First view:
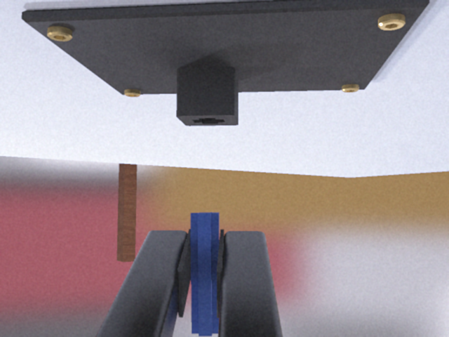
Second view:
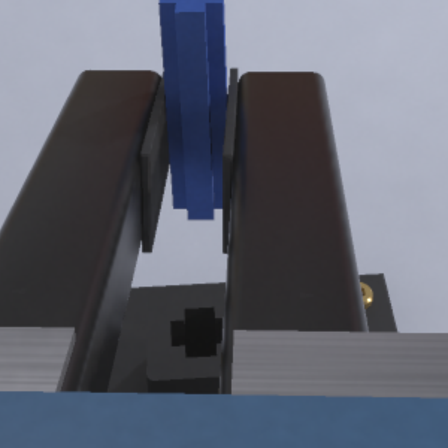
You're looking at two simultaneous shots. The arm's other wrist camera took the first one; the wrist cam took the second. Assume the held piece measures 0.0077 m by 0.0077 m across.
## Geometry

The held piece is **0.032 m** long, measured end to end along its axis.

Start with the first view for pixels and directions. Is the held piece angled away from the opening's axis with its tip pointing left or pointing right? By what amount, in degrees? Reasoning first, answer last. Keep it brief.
Tip at (204, 212)
30 mm back along its center line: (206, 324)
If it were straight, that would be at (204, 325)
The difference has a component of 2.0 px right
At about 3.72 px/mm, that's 2.0 / 3.72 = 0.5 mm
Its back end leans asin(0.5 / 30) = 1° that way, so its tip points left
Final answer: Left, 1°
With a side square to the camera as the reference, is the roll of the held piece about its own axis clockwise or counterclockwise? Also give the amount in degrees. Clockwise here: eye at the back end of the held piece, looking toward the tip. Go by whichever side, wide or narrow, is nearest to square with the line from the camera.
Counterclockwise, 3°
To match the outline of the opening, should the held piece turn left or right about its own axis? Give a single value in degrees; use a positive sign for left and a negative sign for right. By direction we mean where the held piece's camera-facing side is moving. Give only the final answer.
5
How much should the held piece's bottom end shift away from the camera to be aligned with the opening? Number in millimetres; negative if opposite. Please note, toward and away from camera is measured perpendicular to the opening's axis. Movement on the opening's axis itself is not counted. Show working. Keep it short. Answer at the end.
The first view: tip at (204, 212), opening at (208, 121)
The second view: tip at (202, 200), opening at (200, 331)
Let g be the gap along the axis, d the offset away from the first view's camera, and s the offset to the right in the first view
s ≈ -0.9 mm
In the first view it looks 25.0 mm out along the axis: 0.98 g + 0.18 d = 25.0
In the second view it looks 16.6 mm out along the axis: 0.63 g + 0.77 d + 0.11 s = 16.6
Solving: g = 25.3 mm, d = 1.0 mm
Final answer: -1.0
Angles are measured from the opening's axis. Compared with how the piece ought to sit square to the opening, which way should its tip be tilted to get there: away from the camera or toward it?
Away from the camera
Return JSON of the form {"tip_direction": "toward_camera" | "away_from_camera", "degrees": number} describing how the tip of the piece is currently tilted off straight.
{"tip_direction": "toward_camera", "degrees": 2}
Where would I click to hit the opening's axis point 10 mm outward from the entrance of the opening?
(208, 157)
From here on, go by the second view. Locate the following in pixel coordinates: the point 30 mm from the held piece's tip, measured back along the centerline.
(192, 10)
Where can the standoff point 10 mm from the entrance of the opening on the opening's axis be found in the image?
(198, 284)
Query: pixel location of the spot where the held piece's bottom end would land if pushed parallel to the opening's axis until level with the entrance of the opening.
(206, 327)
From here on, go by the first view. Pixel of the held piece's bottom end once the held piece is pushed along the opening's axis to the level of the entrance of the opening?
(205, 121)
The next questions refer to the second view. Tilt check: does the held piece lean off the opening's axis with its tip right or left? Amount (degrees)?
Right, 1°
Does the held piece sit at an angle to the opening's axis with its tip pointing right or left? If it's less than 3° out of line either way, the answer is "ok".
ok
